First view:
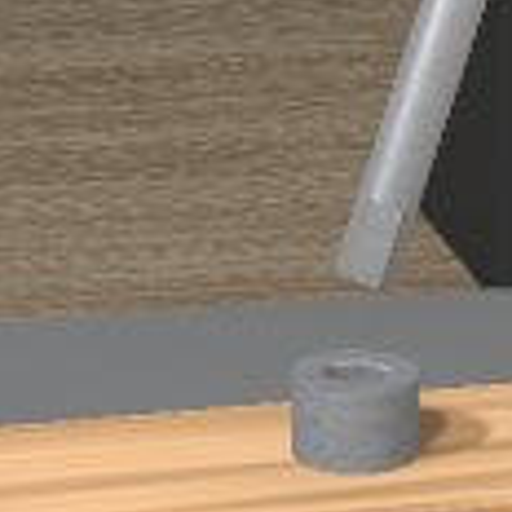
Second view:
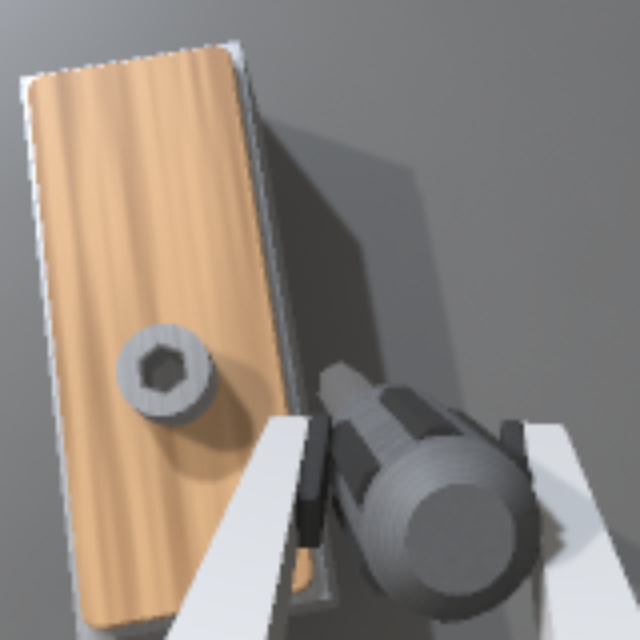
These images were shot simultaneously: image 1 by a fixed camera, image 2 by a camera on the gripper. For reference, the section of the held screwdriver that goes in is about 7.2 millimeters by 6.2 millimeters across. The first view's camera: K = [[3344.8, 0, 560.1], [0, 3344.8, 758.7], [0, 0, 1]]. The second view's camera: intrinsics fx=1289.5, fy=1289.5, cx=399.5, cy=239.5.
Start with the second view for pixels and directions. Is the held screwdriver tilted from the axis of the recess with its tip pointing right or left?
Left
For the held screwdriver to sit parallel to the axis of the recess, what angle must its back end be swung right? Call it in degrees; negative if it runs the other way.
-9
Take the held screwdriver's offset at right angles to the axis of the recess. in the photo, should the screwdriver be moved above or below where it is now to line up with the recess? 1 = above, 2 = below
1
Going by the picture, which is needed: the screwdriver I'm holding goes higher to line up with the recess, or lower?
higher
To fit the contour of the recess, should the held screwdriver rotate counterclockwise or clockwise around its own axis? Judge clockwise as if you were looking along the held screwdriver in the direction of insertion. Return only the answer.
Counterclockwise
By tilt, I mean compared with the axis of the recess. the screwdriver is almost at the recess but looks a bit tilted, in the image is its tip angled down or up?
its tip is angled up.
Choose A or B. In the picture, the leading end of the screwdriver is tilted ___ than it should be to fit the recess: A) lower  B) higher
B
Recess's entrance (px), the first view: (355, 371)
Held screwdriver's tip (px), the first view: (360, 282)
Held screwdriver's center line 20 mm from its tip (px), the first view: (413, 122)
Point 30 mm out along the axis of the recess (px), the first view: (355, 108)
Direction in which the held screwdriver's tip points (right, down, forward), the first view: [-0.33, 0.91, 0.24]
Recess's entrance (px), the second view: (162, 369)
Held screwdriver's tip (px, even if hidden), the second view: (339, 384)
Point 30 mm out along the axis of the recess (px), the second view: (121, 320)
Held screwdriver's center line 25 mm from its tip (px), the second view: (358, 408)
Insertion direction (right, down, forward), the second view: [0.01, 0.31, 0.95]
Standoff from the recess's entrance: 1.1 mm
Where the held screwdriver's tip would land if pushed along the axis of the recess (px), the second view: (339, 386)
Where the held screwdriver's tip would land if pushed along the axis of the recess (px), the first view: (360, 292)
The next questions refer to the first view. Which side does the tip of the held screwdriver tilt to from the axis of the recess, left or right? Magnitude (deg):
18 degrees left
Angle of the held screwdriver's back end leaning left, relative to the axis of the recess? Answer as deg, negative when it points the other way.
-18
